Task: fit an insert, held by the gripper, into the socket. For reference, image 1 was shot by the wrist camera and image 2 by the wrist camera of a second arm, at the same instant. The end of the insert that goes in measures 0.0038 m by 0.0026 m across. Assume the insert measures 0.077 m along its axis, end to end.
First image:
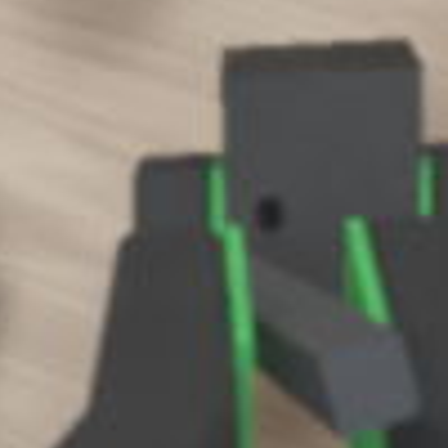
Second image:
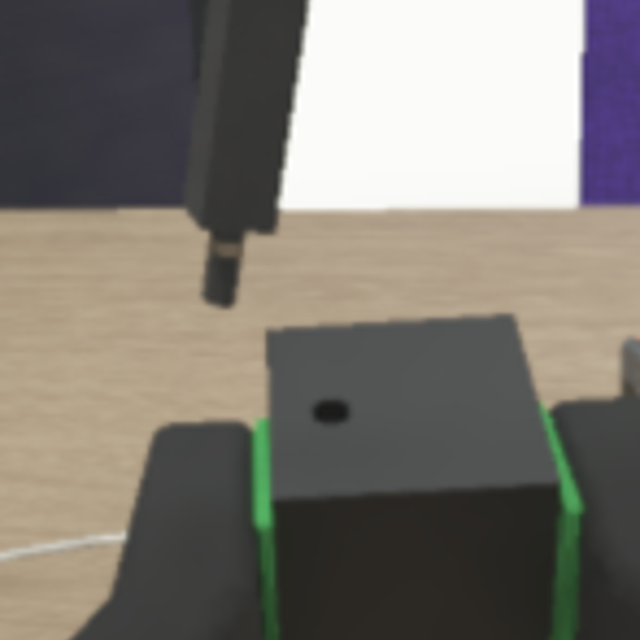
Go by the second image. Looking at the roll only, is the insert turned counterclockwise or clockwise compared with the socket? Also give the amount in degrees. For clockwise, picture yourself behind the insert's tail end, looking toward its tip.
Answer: Hard to tell from this view: probably between 6° clockwise and 28° counterclockwise. A closer look or another angle would help.
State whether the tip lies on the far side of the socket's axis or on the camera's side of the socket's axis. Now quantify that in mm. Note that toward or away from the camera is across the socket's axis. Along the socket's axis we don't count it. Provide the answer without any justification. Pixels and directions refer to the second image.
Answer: 2.6 mm to the camera's side
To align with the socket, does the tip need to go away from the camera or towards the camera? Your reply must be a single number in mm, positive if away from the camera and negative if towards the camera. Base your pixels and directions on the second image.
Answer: 2.6
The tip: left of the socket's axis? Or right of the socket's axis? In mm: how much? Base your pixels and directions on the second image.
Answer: 9.0 mm left
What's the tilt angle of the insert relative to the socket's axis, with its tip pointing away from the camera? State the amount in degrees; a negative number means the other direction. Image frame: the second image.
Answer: -9
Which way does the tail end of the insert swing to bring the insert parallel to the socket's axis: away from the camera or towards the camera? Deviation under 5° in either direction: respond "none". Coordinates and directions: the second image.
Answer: Towards
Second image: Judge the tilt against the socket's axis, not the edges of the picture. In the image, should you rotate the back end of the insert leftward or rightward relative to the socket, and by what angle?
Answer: Leftward, 11°
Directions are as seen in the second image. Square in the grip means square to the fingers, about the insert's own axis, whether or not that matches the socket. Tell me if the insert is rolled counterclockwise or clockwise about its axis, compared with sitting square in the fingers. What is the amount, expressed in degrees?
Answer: Can't tell exactly from this view: somewhere between 12° clockwise and 21° counterclockwise. A closer look or another angle would help.
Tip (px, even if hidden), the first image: (192,267)
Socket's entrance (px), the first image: (269,214)
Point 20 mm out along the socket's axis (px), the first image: (271,259)
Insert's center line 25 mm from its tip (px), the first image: (233,294)
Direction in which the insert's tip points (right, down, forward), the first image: [-0.09, -0.26, 0.96]
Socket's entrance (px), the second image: (331,411)
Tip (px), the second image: (218,300)
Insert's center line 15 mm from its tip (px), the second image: (244,110)
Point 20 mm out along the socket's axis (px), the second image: (325,188)
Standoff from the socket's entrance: 12.3 mm
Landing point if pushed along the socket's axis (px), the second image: (227,432)
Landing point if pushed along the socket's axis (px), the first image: (194,239)
